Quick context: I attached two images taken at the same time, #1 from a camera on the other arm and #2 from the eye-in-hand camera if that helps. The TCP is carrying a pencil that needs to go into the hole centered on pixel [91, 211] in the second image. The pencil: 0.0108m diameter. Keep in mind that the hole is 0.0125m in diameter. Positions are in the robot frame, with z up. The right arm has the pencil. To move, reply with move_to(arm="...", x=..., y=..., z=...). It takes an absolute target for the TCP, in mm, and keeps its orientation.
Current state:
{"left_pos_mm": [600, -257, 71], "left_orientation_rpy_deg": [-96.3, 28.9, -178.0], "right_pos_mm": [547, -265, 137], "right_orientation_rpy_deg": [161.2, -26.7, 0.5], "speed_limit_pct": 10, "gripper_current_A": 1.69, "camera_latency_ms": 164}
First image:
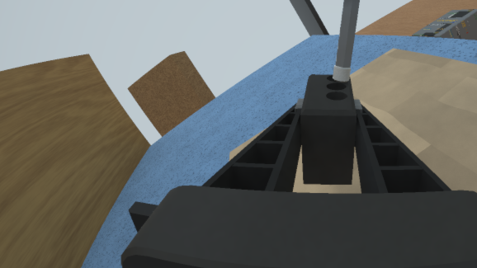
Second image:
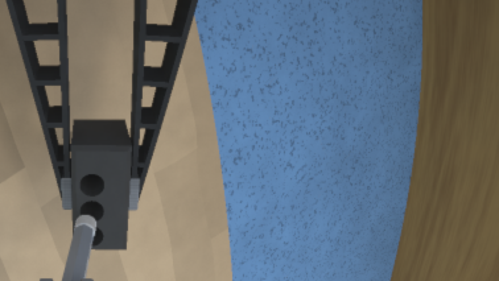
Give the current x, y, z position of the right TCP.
[547, -265, 137]
